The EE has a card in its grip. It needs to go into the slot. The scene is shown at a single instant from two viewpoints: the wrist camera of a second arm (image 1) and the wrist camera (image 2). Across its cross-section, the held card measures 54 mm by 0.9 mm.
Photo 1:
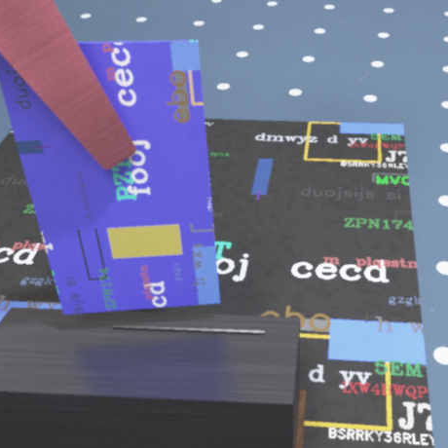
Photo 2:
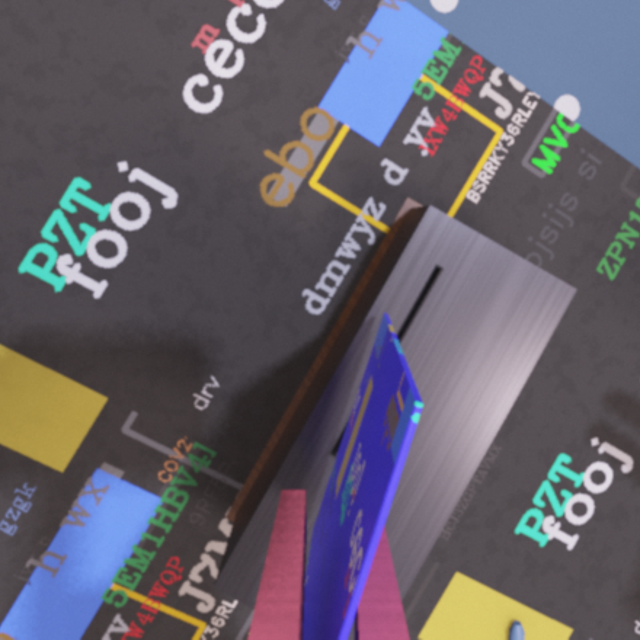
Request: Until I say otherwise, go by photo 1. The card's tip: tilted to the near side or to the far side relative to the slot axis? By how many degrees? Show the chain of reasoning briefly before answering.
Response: If it were straight, the card would be seen about 55° from end-on
It's seen about 57° from end-on
Its back end leans 57 - 55 = 2° to the far side, so its tip points to the near side
=> near side, 2 deg
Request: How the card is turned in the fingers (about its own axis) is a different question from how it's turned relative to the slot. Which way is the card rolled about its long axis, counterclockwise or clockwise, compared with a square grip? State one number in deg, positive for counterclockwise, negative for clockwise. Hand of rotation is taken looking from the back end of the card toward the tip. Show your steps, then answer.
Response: Across its tip, its midline runs from (68, 313) to (216, 303)
Square in the fingers, that would run from (67, 326) to (212, 291)
So it's rolled about 18° clockwise
=> -18
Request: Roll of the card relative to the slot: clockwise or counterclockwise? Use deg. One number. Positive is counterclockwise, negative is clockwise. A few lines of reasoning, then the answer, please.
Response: Across its tip, its midline runs from (68, 313) to (216, 303)
Matched to the slot, that would run from (72, 305) to (215, 311)
So it's rolled about 11° counterclockwise
=> 11
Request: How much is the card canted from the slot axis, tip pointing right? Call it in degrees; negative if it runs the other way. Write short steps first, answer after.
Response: Tip at (143, 308)
50 mm back along its center line: (119, 171)
If it were straight, that would be at (115, 175)
The difference has a component of 3.6 px right
At about 3.45 px/mm, that's 3.6 / 3.45 = 1.0 mm
Its back end leans asin(1.0 / 50) = 1° that way, so its tip points left
=> -1
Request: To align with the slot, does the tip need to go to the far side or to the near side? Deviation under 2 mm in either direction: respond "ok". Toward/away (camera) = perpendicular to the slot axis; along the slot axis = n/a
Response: near side
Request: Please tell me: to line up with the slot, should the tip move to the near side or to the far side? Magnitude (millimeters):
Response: near side, 7.1 mm
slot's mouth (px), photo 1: (187, 330)
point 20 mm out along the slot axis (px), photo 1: (180, 284)
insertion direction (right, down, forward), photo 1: [0.00, 0.81, 0.58]
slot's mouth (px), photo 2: (385, 361)
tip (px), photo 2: (350, 420)
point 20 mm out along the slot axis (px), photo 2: (393, 380)
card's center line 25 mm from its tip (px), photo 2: (349, 455)
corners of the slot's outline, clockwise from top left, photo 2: (435, 268), (440, 271), (336, 454), (331, 451)
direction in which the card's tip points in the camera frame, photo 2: [0.03, 0.05, 1.00]
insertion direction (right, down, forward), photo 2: [-0.01, 0.02, 1.00]
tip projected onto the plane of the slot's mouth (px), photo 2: (349, 410)
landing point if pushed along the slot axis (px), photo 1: (146, 325)
